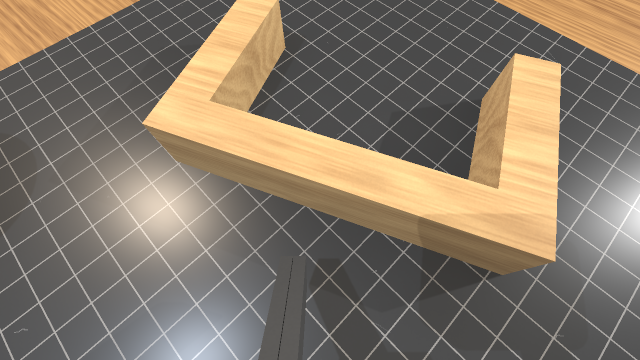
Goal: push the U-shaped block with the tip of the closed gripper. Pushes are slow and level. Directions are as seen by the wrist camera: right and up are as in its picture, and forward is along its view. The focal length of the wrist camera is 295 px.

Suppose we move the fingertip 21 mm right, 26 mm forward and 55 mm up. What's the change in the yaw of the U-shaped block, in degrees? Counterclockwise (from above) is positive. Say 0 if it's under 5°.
0

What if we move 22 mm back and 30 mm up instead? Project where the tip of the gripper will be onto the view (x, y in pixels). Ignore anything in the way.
(287, 188)

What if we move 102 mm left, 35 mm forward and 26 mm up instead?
(85, 194)

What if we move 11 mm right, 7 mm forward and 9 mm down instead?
(326, 289)

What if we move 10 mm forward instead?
(296, 263)
